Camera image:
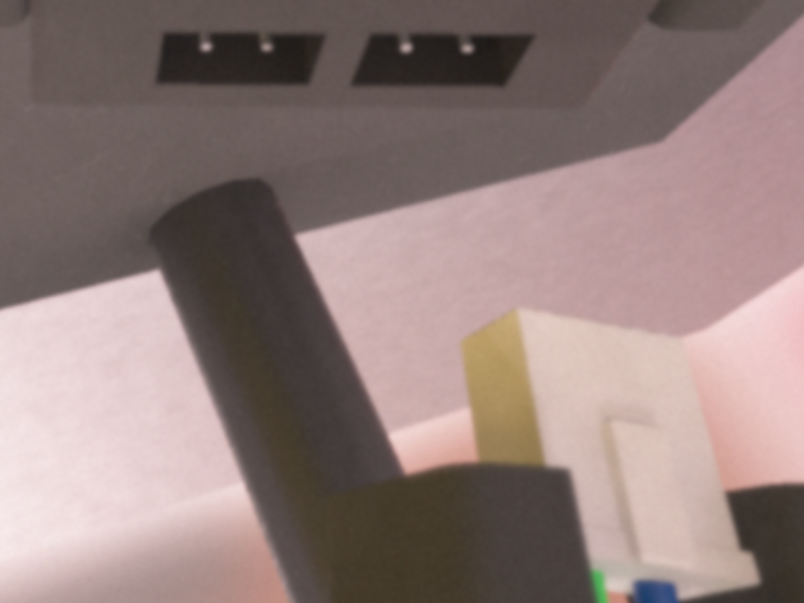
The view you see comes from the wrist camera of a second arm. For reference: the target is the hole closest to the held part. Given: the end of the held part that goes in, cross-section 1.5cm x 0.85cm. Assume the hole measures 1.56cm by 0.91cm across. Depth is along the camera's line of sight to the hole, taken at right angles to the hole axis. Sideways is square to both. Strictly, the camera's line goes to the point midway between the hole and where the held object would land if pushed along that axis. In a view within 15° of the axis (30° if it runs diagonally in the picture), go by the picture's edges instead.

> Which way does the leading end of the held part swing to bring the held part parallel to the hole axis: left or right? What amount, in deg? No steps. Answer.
Left, 4.0°

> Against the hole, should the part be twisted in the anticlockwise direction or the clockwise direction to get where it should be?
anticlockwise

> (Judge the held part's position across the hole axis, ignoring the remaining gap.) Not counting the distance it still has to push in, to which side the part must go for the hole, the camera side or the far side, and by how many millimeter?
To the camera side, 4.1 mm.

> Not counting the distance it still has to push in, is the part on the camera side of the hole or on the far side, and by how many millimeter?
On the far side, 4.1 mm.

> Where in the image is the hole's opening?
(439, 61)

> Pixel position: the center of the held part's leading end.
(567, 337)

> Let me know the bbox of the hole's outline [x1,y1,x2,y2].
[349, 33, 537, 87]

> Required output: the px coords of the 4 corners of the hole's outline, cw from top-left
(370, 33), (537, 34), (505, 87), (349, 86)

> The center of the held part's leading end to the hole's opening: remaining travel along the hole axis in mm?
27.1 mm
